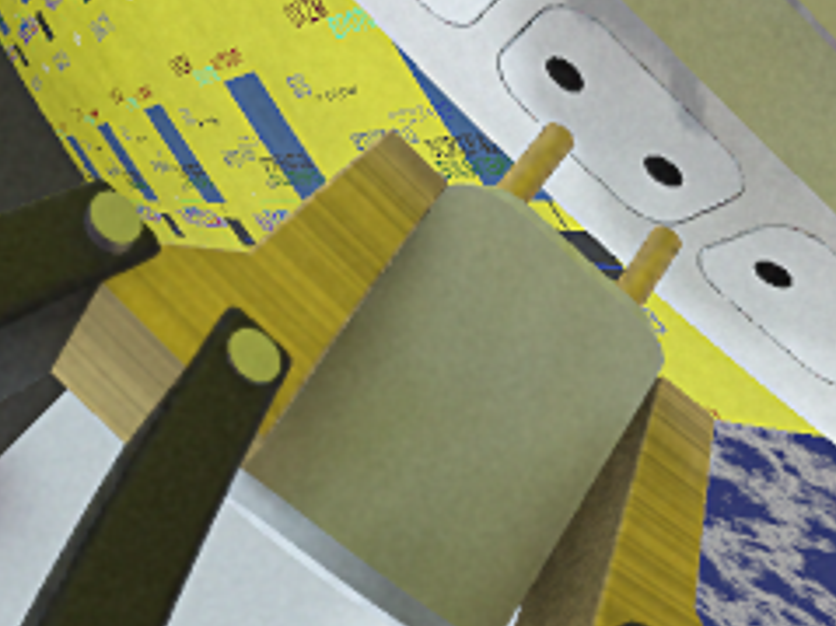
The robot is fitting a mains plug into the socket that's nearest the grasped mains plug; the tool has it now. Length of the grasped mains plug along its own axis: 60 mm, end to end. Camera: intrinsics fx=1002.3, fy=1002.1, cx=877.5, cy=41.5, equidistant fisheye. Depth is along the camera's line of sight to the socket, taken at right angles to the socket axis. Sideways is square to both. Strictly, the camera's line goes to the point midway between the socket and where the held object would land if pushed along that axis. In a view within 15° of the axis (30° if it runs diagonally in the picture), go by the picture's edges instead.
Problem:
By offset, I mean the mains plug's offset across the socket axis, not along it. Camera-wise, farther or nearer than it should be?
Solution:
Nearer

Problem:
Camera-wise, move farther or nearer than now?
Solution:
Farther

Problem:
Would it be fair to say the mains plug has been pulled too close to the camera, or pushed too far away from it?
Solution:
pulled

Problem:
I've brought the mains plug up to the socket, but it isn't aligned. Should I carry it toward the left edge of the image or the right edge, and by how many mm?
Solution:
The left edge, 5.1 mm

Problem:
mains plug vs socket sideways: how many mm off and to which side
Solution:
5.1 mm, right
